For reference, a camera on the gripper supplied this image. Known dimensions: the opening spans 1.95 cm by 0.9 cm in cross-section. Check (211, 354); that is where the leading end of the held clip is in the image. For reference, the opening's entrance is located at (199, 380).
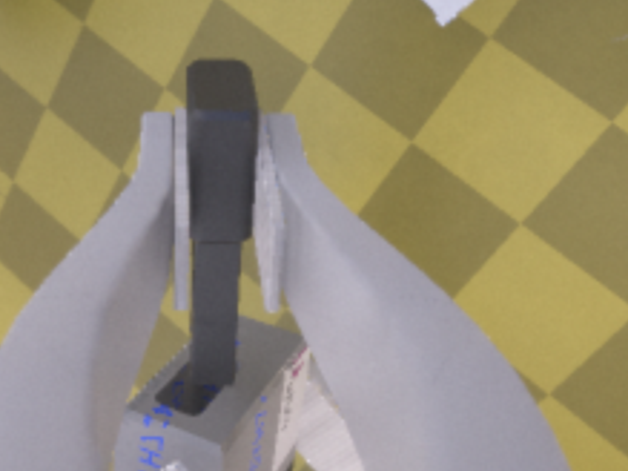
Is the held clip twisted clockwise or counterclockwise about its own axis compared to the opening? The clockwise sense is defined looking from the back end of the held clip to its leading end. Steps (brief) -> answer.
Across its leading end, its midline runs from (190, 354) to (231, 355)
Matched to the opening, that would run from (192, 348) to (229, 361)
So it's rolled about 28° counterclockwise
Final answer: counterclockwise

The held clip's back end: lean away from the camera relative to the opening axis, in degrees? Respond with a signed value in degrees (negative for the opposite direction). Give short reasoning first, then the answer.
If it were straight, the held clip would be seen about 57° from end-on
It's seen about 50° from end-on
Its back end leans 57 - 50 = 7° toward the camera, so its leading end points away from the camera
Final answer: -7

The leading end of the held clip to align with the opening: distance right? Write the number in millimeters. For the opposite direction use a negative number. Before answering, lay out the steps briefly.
Leading end at (211, 354), opening at (199, 380)
Gap along the axis ≈ 3.5 mm
Pushed straight in, it lands at (209, 371)
Its miss has a component of 9.0 px right
Scale that way ≈ 5.61 px/mm
Offset = 9.0 / 5.61 = 1.6 mm
Final answer: -1.6

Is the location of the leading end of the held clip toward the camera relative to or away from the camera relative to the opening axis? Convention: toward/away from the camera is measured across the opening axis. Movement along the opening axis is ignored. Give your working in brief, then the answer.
Leading end at (211, 354), opening at (199, 380)
Gap along the axis ≈ 3.5 mm
Pushed straight in, it lands at (209, 371)
Its miss has a component of 10.5 px away from the camera
Scale that way ≈ 3.26 px/mm
Offset = 10.5 / 3.26 = 3.2 mm
Final answer: away
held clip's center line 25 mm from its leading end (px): (215, 236)
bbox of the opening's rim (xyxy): [150, 347, 245, 418]
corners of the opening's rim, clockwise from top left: (201, 347), (245, 362), (197, 418), (150, 400)
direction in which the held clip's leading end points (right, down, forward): [-0.01, 0.88, 0.48]
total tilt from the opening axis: 7°
